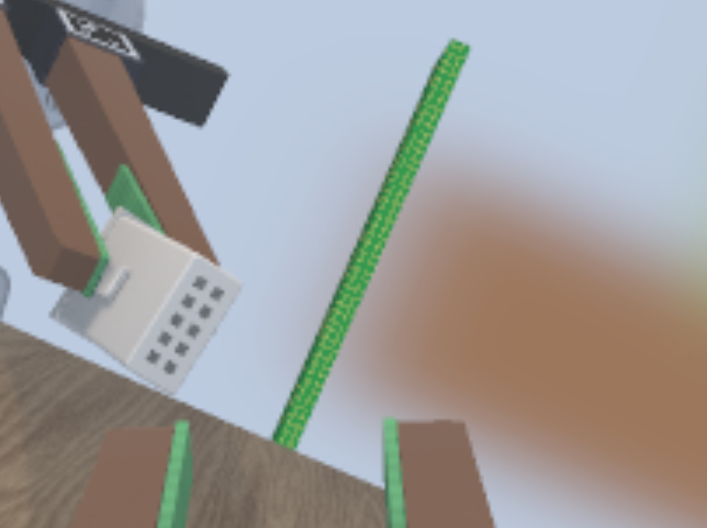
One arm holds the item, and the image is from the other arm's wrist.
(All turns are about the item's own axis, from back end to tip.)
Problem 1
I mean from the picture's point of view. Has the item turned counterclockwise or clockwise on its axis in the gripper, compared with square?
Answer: Clockwise

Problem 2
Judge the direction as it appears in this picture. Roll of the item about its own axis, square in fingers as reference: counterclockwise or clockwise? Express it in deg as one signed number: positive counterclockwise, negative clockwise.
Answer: -13

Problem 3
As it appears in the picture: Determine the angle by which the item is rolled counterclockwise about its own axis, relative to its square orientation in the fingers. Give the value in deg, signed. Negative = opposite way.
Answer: -13
